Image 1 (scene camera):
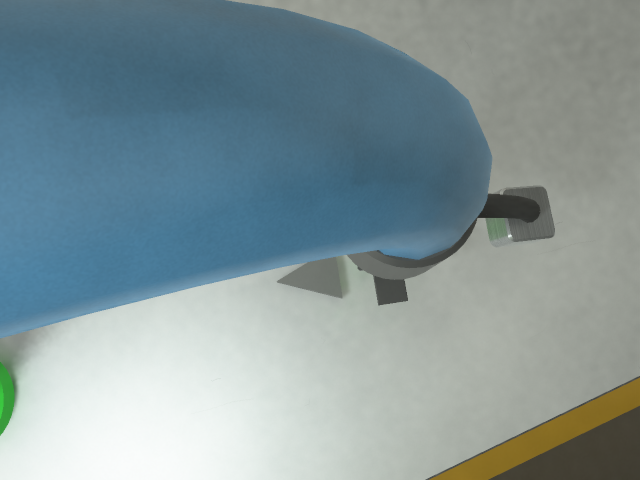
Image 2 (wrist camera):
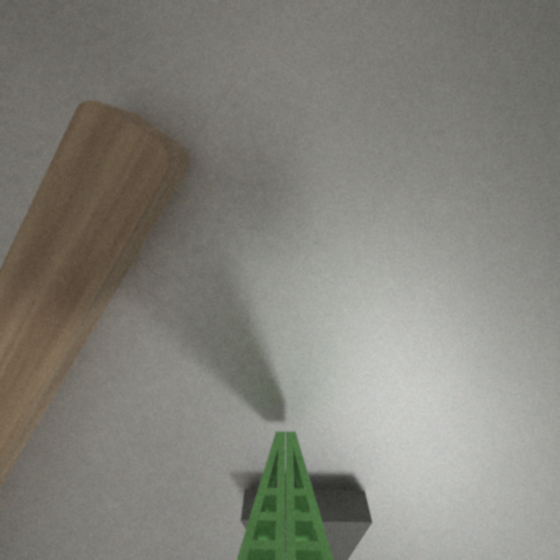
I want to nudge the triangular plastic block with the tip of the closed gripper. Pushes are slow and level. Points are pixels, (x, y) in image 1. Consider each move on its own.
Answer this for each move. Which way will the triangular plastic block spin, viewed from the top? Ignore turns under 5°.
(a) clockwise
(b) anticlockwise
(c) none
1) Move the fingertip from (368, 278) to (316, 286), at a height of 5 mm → a
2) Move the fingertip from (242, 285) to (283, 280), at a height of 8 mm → c
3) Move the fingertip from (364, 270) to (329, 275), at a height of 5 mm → c
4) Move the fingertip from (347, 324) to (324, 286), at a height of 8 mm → b
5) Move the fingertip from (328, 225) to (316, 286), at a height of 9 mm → a
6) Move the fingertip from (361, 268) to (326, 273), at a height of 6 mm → c
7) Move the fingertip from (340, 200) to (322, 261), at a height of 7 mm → a
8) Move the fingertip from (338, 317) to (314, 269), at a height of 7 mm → b
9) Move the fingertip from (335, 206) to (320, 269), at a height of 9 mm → a
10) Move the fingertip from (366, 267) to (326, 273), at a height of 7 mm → c
